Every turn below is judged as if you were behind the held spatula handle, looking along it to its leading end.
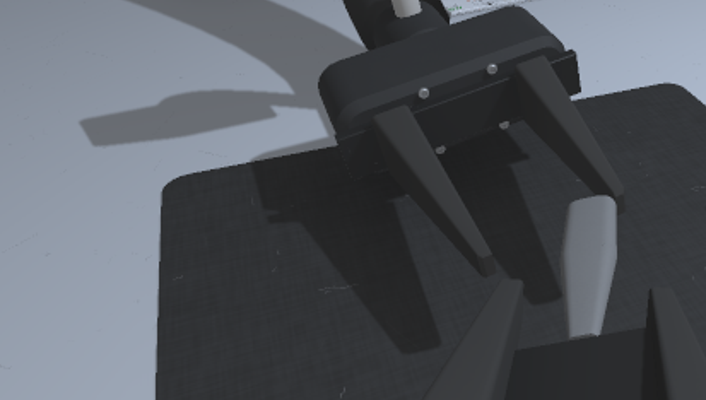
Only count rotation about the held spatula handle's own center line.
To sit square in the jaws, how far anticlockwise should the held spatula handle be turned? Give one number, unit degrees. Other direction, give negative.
-15
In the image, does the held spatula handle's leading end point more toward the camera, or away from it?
away
